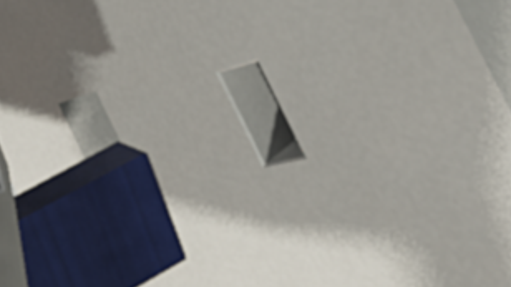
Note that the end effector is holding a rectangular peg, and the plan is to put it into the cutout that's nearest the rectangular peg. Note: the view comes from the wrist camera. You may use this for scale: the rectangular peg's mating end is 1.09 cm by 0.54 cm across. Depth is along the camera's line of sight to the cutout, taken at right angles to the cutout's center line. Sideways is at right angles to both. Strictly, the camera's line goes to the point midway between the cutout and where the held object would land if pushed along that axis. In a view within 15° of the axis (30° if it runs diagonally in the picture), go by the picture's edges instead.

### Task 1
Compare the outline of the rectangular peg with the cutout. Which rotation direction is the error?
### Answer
Clockwise
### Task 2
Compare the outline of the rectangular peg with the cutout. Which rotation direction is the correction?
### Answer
Counterclockwise
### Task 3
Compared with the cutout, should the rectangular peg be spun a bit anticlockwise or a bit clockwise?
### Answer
anticlockwise
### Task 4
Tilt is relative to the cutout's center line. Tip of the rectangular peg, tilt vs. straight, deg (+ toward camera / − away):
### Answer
20°
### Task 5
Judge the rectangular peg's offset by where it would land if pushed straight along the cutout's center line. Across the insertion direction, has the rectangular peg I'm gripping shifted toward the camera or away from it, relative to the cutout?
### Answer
It has shifted toward the camera.
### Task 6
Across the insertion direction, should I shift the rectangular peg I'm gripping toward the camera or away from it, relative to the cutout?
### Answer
I should shift it away from the camera.
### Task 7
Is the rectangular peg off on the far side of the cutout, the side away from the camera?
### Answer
No
